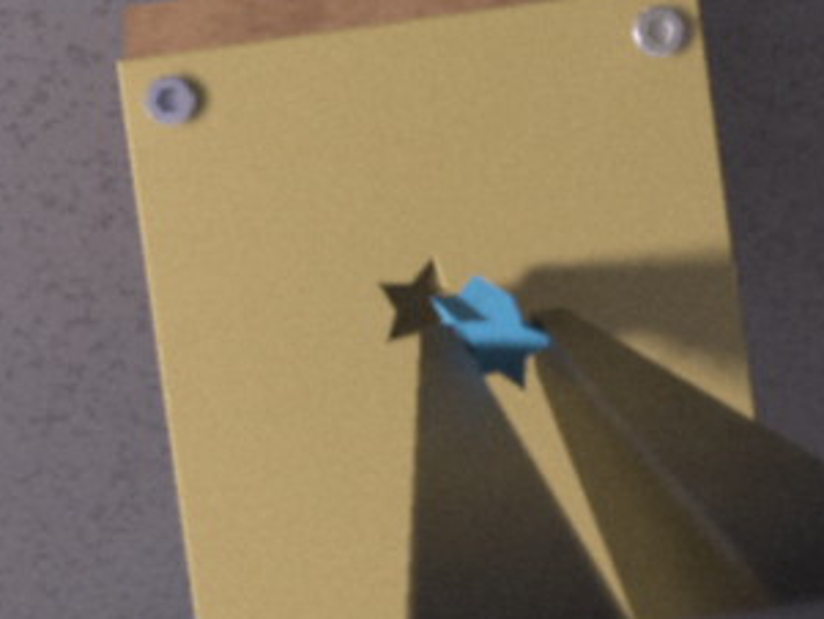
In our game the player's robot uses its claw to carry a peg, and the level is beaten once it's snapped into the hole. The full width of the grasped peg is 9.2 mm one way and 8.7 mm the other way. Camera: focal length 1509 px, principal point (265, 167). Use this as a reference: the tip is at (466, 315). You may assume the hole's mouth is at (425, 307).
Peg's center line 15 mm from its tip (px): (486, 332)
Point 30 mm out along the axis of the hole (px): (457, 340)
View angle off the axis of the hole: 9 degrees

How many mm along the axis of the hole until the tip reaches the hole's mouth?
Can't tell exactly from nearly end-on: probably 0 to 12 mm. A side view would settle it.
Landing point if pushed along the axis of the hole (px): (460, 310)
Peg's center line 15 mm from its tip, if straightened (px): (486, 332)

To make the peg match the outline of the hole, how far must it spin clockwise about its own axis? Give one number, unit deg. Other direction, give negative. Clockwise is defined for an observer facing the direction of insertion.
0
